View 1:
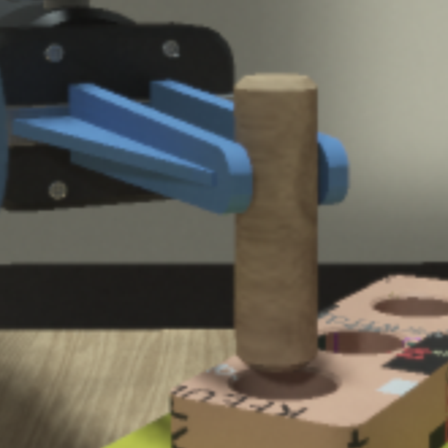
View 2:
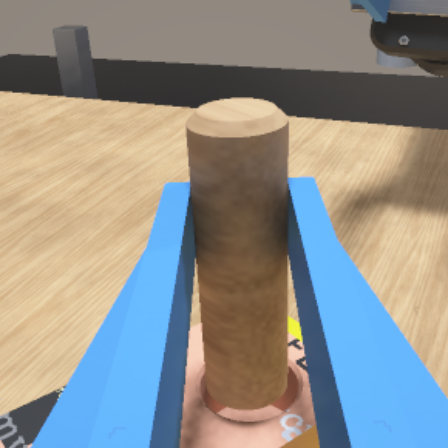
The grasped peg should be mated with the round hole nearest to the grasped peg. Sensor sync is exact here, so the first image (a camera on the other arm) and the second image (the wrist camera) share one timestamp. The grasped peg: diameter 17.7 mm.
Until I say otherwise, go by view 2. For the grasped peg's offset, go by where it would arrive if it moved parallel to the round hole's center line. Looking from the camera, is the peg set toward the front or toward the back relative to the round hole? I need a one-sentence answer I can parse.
It is set toward the front.
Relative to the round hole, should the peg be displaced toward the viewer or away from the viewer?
Away from the viewer
